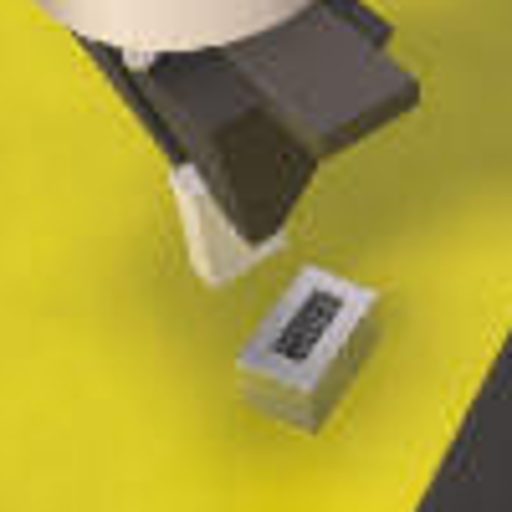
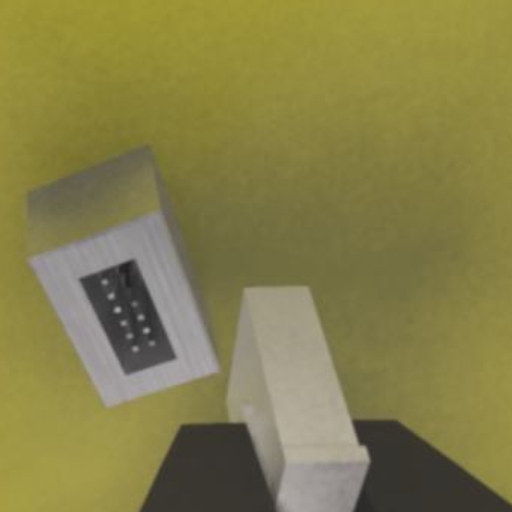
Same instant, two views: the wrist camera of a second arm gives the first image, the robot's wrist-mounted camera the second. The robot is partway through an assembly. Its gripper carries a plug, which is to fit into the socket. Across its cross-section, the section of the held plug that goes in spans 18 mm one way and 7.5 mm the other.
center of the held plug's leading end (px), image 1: [240, 257]
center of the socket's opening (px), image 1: [308, 324]
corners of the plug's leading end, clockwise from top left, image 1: [193, 269], [265, 225], [286, 245], [214, 291]
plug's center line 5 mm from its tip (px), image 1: [237, 242]
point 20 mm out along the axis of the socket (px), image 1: [300, 265]
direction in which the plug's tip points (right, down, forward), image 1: [-0.06, 0.65, 0.75]
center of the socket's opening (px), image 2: [130, 320]
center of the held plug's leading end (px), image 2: [264, 345]
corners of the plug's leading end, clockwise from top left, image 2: [243, 286], [307, 284], [282, 398], [225, 399]
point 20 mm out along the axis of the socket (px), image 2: [142, 422]
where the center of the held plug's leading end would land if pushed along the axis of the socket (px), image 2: [249, 289]
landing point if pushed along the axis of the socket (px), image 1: [246, 291]

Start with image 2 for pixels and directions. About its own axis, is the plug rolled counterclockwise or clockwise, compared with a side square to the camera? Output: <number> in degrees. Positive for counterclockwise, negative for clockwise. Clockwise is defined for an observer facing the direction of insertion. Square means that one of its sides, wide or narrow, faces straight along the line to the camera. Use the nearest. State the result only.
-19

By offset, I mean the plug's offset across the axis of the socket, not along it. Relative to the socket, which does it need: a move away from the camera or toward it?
away

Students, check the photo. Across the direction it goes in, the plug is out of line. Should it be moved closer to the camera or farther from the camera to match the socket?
Farther

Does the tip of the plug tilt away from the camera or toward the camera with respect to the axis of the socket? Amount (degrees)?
1° away

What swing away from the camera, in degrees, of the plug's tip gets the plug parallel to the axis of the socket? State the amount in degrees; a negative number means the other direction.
-1

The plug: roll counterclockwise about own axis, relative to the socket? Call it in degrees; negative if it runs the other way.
-22

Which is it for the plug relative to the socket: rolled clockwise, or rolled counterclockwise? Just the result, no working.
clockwise

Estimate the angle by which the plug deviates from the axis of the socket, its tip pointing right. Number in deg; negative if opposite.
1

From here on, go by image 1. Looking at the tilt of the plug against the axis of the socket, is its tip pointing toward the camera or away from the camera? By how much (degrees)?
1° away
